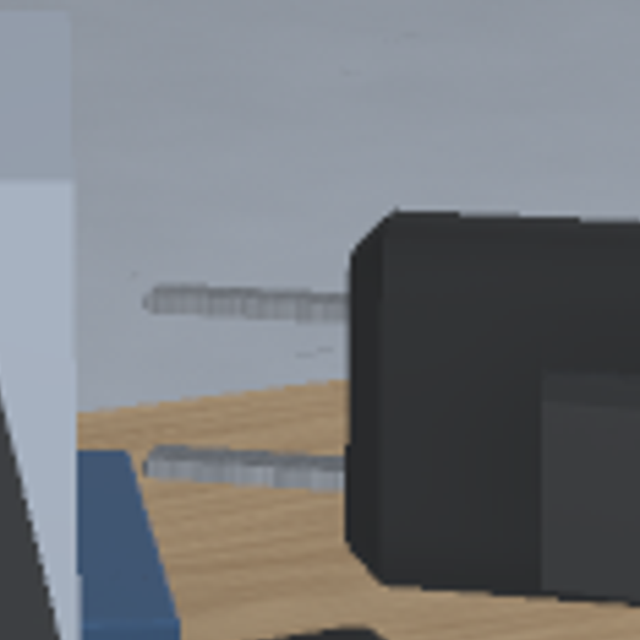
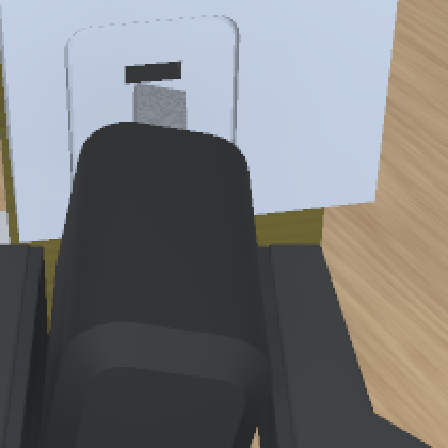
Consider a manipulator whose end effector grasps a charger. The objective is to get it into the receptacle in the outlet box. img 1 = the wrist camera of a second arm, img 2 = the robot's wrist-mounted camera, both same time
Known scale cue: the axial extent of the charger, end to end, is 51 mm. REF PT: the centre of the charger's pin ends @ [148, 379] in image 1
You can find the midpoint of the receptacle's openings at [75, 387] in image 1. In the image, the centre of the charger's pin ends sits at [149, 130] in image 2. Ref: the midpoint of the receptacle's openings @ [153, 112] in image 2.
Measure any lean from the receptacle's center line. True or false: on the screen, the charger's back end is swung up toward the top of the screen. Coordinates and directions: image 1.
False

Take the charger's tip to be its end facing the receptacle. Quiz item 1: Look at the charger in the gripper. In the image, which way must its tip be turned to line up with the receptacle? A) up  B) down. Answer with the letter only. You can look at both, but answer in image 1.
B

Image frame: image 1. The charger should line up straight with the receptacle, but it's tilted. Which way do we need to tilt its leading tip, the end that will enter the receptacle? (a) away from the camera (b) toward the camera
b

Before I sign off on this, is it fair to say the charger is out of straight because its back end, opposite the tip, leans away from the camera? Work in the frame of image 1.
No

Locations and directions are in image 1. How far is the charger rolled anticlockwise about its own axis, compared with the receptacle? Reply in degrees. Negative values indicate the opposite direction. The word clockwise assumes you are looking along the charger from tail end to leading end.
-11.6

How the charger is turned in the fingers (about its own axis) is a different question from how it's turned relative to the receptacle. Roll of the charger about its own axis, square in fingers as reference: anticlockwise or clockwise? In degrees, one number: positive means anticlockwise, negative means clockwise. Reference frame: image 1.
-11.2

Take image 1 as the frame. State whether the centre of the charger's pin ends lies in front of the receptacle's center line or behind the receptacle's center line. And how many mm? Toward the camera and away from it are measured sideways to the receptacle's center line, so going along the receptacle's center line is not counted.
2 mm in front

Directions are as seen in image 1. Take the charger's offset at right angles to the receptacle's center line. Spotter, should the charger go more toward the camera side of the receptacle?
No

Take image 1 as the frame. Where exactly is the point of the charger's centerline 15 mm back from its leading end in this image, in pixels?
[344, 391]

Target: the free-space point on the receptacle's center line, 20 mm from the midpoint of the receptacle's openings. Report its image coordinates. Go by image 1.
[333, 389]

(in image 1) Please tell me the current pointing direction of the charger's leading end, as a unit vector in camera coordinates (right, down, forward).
[-0.96, -0.01, 0.27]

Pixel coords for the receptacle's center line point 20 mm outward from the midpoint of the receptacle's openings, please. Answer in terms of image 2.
[182, 208]

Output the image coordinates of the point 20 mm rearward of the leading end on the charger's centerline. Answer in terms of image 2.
[149, 233]

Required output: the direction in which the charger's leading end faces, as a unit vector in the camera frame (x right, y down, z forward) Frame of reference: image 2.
[0.00, -0.50, 0.86]

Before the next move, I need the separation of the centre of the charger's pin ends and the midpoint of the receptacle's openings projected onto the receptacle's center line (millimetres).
6

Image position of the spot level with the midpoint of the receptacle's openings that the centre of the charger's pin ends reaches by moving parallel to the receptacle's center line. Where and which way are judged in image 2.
[142, 105]

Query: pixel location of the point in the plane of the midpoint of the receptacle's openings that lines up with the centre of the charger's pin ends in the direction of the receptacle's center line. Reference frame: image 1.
[74, 378]
